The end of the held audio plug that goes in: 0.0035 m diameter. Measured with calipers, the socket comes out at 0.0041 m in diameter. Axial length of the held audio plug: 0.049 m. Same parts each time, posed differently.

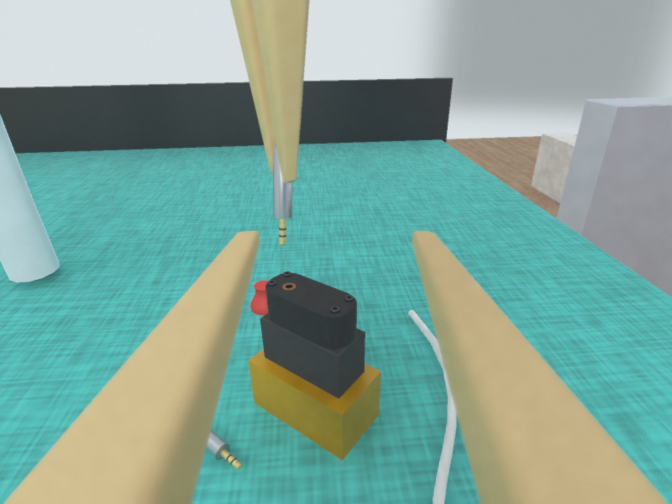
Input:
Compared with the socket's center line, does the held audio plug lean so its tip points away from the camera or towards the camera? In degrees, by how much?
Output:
8.3° towards
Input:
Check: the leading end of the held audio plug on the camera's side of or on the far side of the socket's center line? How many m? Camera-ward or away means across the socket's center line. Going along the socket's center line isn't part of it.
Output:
0.0005 m to the camera's side
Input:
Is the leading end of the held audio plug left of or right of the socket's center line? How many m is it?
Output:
0.0016 m left
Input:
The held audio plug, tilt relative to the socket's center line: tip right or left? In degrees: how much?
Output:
4.6° left

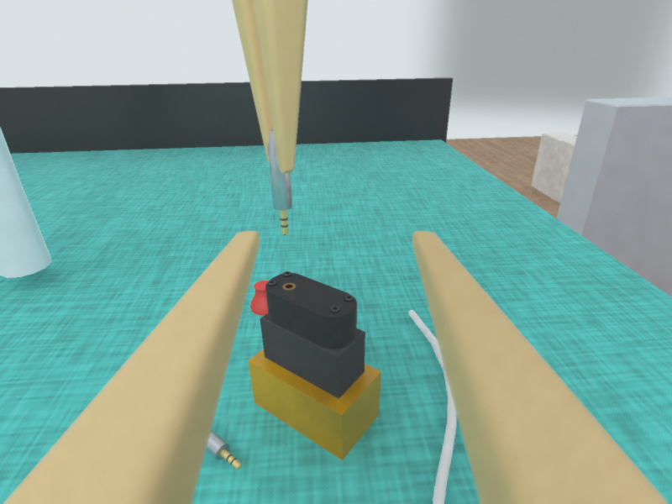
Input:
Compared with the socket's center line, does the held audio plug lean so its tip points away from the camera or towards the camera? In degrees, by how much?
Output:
0.0°
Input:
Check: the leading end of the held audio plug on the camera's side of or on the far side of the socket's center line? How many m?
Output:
0.0000 m
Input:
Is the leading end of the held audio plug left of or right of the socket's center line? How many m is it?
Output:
0.0000 m
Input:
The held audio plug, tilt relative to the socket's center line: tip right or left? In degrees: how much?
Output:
0.0°

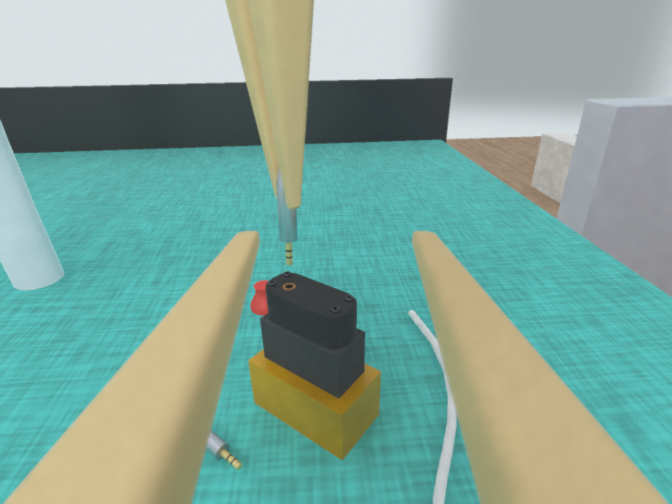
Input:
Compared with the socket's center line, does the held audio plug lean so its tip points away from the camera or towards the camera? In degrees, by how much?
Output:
0.9° towards
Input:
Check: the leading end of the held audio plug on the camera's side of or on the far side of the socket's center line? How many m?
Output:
0.0002 m to the camera's side
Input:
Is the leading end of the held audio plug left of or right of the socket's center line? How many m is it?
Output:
0.0010 m right
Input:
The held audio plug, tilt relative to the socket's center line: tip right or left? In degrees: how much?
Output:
1.8° left

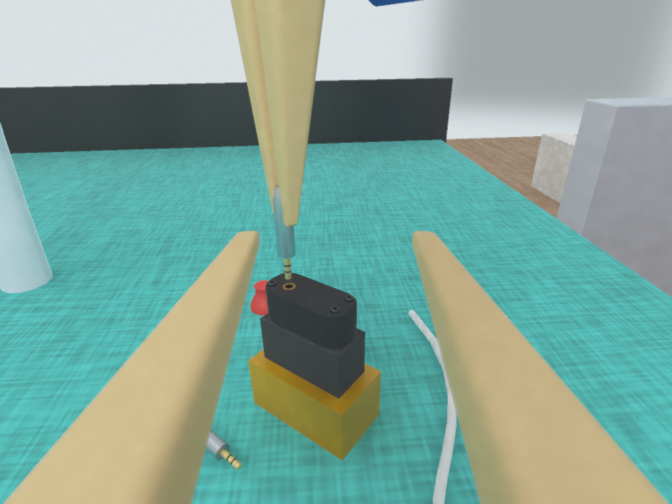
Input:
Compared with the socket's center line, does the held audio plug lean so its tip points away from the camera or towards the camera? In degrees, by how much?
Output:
0.1° towards
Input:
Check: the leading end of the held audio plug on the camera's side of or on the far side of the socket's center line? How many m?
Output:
0.0001 m to the far side
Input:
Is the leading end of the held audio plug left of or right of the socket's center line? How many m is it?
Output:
0.0001 m left
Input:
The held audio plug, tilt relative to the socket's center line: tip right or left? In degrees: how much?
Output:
0.3° left

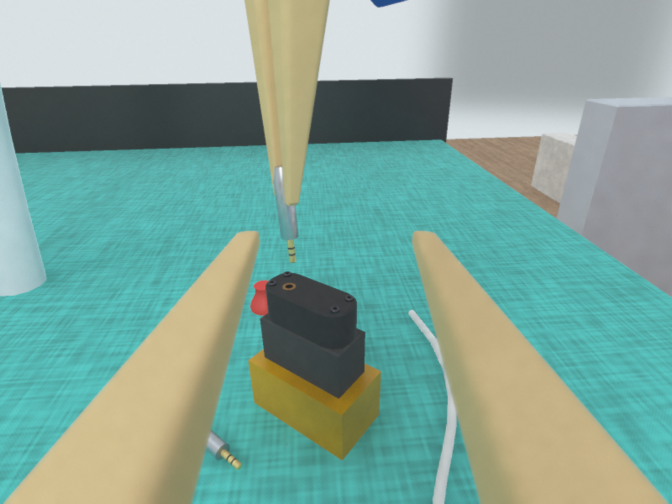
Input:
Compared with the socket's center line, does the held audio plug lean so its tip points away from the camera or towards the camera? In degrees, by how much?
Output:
4.3° towards
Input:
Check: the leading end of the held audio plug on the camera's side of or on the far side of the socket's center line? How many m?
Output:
0.0040 m to the far side
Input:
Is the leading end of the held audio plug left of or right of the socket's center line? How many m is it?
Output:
0.0029 m right
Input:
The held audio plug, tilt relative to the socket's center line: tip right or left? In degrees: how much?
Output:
2.7° right

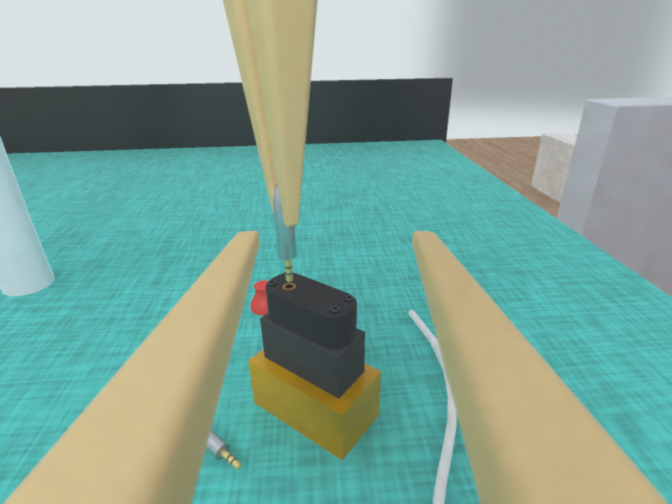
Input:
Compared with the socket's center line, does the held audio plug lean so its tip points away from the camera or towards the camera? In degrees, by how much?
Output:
0.8° towards
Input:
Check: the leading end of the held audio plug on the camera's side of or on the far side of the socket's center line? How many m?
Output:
0.0057 m to the camera's side
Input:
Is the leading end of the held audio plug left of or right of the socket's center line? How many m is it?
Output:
0.0005 m right
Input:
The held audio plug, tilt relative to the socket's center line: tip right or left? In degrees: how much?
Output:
0.3° right

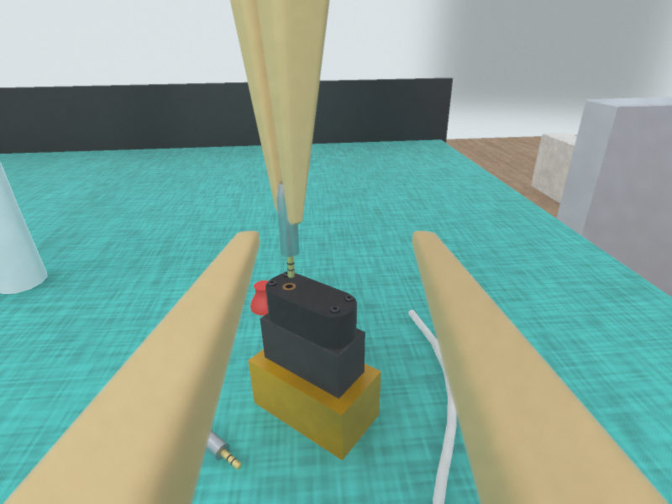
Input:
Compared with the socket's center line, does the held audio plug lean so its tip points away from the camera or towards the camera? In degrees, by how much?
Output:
2.2° away
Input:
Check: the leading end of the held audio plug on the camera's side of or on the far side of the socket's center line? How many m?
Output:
0.0044 m to the camera's side
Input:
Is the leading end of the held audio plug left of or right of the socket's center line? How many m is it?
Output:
0.0015 m right
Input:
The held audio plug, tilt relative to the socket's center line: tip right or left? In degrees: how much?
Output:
0.7° left

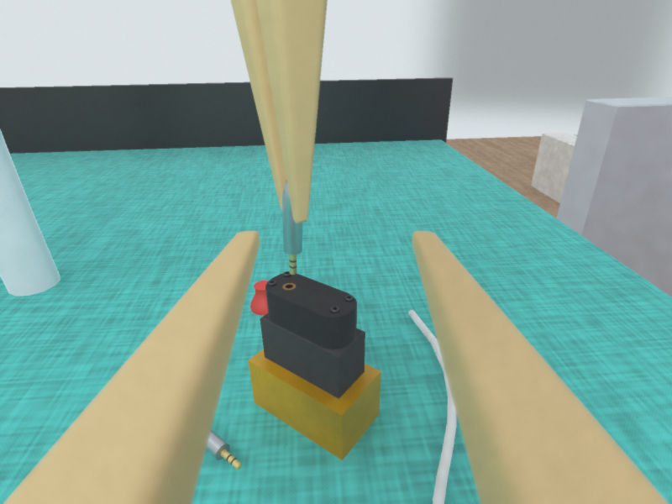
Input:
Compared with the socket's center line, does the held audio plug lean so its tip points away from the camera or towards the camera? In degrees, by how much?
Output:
6.1° away
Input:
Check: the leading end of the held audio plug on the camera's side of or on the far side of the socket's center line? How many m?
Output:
0.0042 m to the camera's side
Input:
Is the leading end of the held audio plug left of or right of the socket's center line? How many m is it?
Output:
0.0025 m right
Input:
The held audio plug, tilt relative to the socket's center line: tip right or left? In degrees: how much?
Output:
2.9° left
